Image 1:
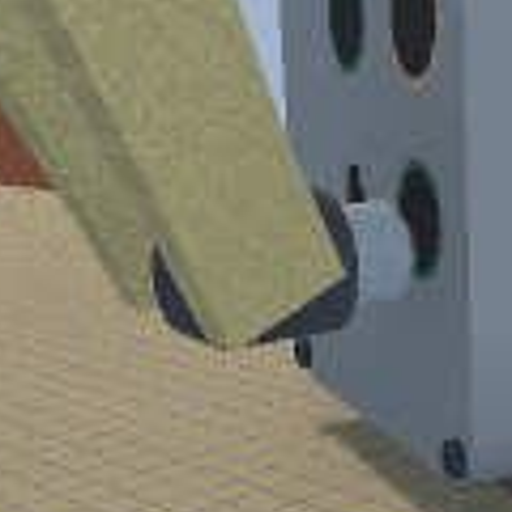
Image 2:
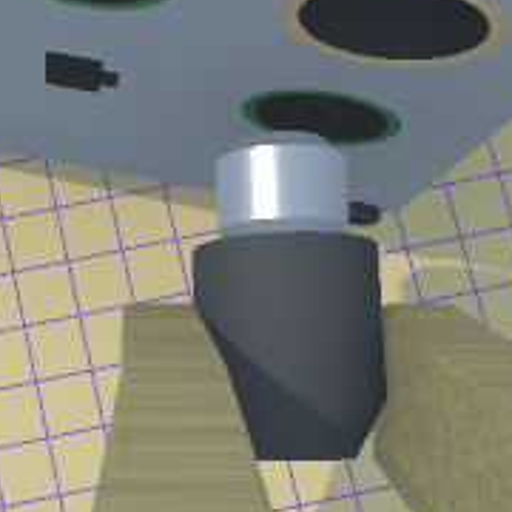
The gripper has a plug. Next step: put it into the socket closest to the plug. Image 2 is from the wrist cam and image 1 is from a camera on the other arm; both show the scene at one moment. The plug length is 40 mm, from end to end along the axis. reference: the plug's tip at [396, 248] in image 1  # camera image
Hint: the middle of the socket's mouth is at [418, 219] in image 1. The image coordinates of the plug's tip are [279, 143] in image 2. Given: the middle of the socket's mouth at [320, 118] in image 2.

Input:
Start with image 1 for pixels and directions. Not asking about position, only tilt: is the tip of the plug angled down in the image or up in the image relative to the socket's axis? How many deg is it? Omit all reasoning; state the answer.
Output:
2° up
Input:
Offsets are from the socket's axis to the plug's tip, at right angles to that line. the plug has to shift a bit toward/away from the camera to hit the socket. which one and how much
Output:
toward, 4.6 mm
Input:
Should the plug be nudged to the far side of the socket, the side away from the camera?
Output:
No
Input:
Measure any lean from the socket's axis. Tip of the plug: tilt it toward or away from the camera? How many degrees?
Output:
Toward, 11°
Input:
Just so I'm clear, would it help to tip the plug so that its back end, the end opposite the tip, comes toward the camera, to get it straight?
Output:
No
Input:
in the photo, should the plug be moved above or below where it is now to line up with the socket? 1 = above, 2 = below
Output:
1
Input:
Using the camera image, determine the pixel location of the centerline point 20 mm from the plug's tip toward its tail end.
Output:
[289, 265]
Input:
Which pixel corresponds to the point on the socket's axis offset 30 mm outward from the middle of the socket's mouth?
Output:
[239, 237]
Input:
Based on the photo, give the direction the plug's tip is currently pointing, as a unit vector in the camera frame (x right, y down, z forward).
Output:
[0.85, -0.21, 0.48]
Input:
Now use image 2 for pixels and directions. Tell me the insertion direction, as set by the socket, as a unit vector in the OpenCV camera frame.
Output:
[0.19, -0.96, 0.21]
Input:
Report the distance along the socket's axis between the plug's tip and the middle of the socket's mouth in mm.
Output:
2.6 mm
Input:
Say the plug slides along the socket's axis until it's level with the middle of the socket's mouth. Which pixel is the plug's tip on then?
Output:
[282, 124]
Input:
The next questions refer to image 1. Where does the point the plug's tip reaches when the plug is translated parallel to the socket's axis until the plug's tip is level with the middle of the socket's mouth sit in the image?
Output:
[411, 247]
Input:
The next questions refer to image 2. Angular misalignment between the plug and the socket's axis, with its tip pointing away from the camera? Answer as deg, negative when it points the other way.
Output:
-2
